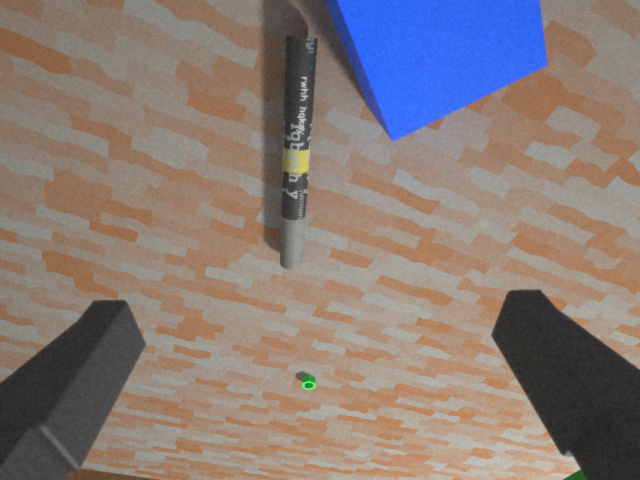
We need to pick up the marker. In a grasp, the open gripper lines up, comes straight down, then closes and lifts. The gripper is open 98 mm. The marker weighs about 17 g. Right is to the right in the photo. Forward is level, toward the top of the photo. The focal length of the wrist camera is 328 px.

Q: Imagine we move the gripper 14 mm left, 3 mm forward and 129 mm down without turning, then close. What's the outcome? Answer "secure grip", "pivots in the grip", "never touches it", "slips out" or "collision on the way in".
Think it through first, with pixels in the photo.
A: Open fingertips: (209, 157) and (372, 153)
Their height above the table: 7 mm
Way in: clear.
The fingers overlap it by 9 mm from their tips.
Width at the pads: 16 mm
Once gripped, the pads press on it head-on.
Weight: about 17 g
Center of mass: (295, 171), 10 mm horizontally from the middle of where it's gripped
The pads can hold that.
Answer: secure grip

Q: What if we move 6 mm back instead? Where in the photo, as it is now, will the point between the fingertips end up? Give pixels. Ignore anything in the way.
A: (318, 334)
